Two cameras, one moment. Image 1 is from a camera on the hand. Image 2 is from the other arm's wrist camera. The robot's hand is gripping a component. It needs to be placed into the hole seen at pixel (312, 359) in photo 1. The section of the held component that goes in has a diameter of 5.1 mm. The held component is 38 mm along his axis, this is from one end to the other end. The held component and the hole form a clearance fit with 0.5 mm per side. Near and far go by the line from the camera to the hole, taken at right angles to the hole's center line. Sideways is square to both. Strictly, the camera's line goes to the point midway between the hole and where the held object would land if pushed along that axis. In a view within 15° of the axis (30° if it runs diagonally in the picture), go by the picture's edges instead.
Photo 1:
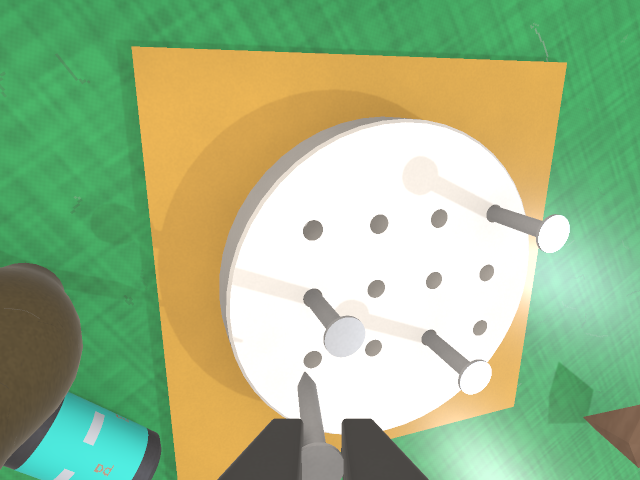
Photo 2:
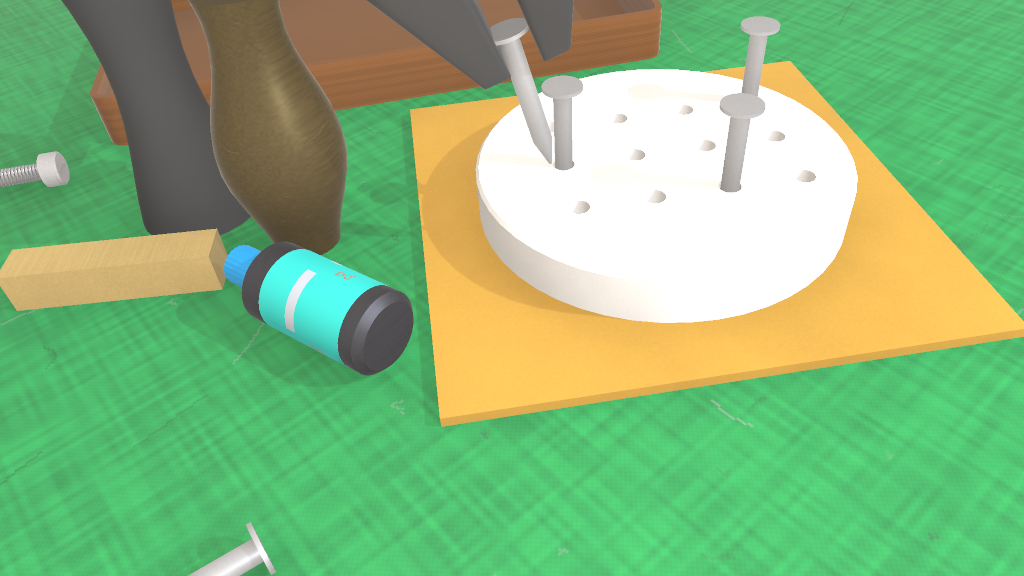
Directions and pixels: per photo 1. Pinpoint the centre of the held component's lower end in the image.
(304,372)

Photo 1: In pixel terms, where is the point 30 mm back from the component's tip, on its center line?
(314,442)

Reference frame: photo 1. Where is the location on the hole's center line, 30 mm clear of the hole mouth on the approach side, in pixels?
(350,419)

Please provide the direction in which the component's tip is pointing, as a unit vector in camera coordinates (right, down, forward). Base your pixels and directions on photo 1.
[-0.10, -0.24, 0.97]

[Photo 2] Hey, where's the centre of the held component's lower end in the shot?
(550,163)

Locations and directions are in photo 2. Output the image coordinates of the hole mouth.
(578,207)

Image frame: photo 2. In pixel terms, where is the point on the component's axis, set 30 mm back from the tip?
(516,61)

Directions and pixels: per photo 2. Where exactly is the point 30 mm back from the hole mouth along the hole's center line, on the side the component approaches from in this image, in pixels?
(578,109)

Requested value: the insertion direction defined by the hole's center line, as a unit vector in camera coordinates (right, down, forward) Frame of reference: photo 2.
[0.06, 0.73, 0.68]

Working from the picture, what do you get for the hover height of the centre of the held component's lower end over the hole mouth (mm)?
12.4 mm

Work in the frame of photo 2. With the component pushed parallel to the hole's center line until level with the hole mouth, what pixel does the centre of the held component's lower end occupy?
(552,201)

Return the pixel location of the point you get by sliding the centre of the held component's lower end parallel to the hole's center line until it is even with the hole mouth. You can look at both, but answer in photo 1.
(292,351)

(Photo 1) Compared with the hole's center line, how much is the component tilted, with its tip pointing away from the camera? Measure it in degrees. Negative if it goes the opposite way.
10

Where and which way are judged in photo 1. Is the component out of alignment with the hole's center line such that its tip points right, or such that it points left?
right

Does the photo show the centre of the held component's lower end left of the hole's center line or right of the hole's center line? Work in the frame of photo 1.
left

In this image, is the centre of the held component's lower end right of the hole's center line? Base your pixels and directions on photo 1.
no

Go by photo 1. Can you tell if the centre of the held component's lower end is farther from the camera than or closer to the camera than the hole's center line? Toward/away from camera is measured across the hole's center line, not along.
closer

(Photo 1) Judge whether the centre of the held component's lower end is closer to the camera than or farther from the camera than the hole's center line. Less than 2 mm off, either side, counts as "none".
closer
